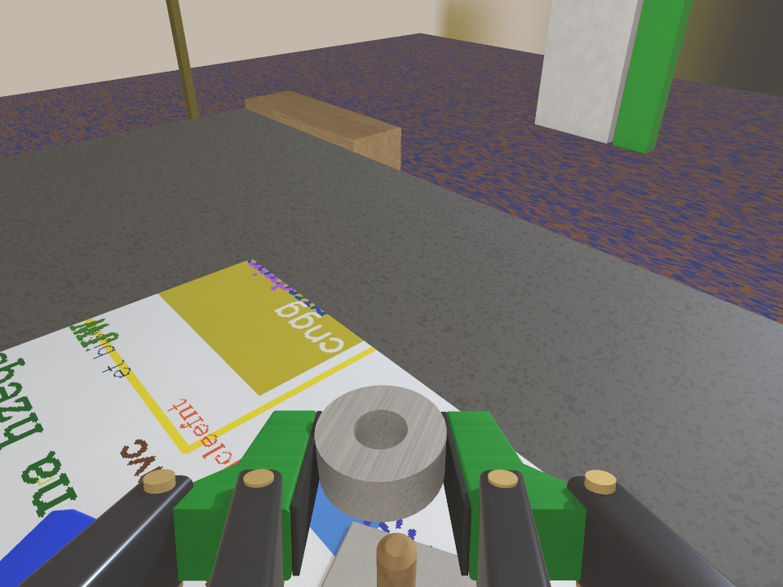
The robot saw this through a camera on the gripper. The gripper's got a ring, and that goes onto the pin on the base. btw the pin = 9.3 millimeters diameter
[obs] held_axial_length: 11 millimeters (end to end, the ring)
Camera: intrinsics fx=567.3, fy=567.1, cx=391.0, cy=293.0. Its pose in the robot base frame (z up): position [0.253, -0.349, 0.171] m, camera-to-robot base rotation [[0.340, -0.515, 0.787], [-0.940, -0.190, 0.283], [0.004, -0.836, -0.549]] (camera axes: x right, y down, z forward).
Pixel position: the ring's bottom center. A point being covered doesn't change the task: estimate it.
(382, 468)
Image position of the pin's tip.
(396, 545)
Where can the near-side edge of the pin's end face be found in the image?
(396, 556)
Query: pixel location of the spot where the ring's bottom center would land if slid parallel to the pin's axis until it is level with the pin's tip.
(382, 546)
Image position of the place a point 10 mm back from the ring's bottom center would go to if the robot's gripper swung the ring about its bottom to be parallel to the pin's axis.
(381, 434)
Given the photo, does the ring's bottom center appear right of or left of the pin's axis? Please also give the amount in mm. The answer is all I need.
3 mm left
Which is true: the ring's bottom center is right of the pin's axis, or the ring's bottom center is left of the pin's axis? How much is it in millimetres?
3 mm left
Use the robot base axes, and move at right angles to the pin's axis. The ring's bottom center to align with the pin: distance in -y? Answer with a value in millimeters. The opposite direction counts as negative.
3
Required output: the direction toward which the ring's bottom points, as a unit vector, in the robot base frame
[-0.02, -0.03, -1.00]
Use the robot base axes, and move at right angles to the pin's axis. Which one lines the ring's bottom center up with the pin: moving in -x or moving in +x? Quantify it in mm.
1 mm +x
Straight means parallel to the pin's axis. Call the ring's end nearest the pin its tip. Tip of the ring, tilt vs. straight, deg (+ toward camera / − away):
2°
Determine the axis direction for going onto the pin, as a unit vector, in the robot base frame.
[0.00, 0.00, -1.00]
